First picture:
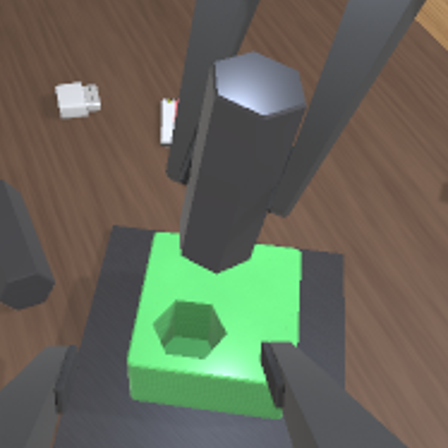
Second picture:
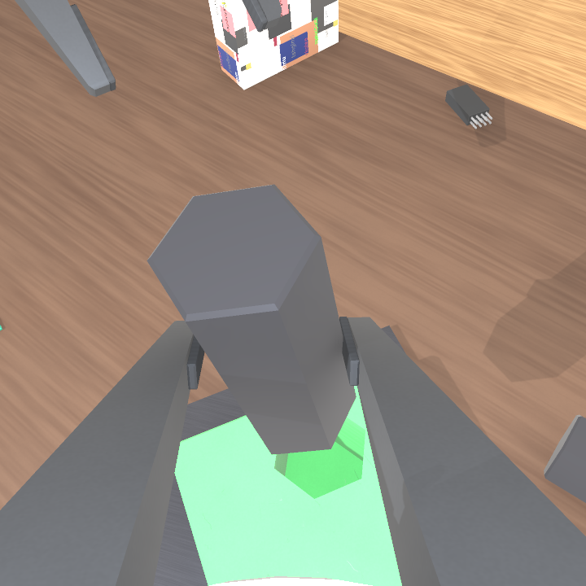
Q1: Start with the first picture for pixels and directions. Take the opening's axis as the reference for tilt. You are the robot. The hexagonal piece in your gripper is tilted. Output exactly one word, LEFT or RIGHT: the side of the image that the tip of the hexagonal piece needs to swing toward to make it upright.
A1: RIGHT
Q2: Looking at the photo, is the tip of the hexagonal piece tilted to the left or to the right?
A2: To the left.
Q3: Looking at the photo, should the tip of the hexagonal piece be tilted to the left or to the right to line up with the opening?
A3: To the right.
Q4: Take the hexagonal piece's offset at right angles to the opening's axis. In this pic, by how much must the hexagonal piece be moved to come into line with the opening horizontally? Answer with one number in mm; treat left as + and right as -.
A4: +7.7 mm
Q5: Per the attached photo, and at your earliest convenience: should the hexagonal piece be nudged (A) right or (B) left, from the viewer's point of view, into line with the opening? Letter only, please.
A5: B
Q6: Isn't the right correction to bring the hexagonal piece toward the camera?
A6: Yes
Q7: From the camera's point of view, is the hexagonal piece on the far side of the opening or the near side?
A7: The far side
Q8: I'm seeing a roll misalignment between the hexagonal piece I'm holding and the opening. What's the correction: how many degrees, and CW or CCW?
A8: 20° CCW
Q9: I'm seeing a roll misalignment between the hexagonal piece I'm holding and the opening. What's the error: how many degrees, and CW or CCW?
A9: 20° CW
